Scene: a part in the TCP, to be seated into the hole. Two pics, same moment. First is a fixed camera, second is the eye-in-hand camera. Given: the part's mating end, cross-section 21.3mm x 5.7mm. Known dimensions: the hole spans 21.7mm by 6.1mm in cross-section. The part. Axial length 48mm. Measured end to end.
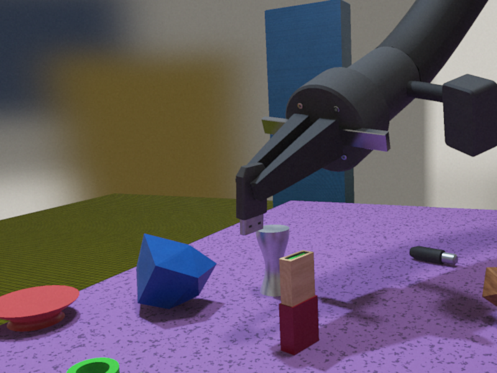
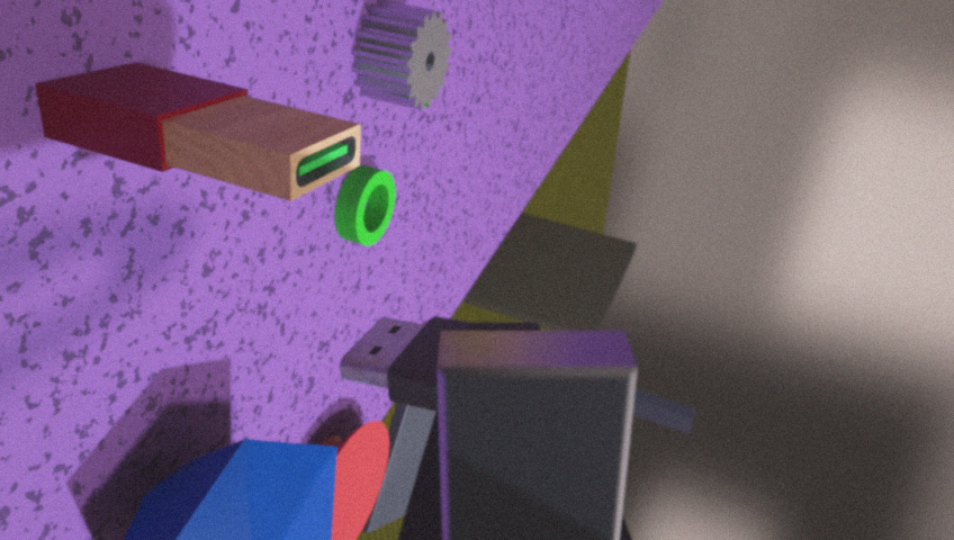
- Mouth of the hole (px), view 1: (296, 255)
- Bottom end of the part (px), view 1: (251, 231)
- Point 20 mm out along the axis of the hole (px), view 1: (295, 225)
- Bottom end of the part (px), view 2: (363, 346)
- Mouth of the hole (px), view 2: (327, 160)
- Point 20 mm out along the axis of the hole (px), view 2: (414, 183)
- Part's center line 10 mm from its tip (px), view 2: (403, 354)
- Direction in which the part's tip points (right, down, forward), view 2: [-0.94, -0.14, 0.30]
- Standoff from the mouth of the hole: 10.8 mm
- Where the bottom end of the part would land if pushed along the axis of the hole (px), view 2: (322, 332)
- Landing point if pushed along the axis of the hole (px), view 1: (252, 246)

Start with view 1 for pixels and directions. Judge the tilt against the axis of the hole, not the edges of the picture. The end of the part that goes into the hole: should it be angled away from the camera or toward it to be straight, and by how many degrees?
Toward the camera, 6.8°

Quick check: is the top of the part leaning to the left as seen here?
No.

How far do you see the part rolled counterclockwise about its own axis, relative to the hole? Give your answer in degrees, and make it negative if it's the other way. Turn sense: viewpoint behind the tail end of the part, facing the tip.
0.0

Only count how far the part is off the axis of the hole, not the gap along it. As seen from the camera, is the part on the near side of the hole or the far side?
far

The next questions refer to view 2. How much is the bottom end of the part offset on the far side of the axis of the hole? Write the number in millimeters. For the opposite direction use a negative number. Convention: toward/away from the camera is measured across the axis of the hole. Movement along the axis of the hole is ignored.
20.4

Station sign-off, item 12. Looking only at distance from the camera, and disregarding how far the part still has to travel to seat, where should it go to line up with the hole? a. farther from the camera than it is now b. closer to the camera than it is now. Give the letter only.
b
